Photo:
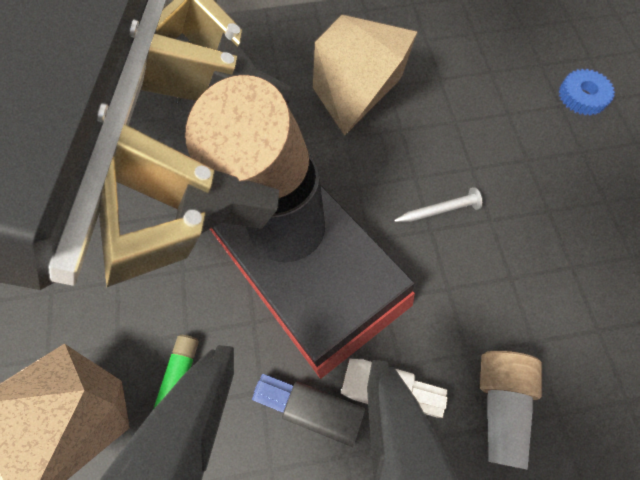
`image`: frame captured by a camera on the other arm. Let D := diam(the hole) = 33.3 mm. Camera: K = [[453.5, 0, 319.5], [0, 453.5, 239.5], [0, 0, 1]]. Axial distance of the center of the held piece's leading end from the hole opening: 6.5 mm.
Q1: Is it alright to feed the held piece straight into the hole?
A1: No. Swing the held piece's tail end 14° right and 16° away from the camera, pivoting on its leading end. Move the held piece 1.1 mm left and 2.3 mm towards the camera. Then push it straight in.
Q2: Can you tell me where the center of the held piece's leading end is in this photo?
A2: (273, 162)
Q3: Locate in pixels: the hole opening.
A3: (274, 178)
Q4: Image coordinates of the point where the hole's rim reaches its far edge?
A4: (265, 146)
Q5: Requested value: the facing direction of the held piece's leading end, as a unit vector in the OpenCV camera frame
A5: [0.24, 0.15, 0.96]
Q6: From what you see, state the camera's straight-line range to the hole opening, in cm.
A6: 18.3 cm
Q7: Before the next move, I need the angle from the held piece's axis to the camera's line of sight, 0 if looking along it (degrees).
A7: 27
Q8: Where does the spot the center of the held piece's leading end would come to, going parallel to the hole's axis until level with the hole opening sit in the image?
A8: (275, 172)
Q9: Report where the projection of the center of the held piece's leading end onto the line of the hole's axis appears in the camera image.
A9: (271, 168)
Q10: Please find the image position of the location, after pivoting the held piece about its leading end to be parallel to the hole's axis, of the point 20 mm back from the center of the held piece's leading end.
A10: (263, 127)
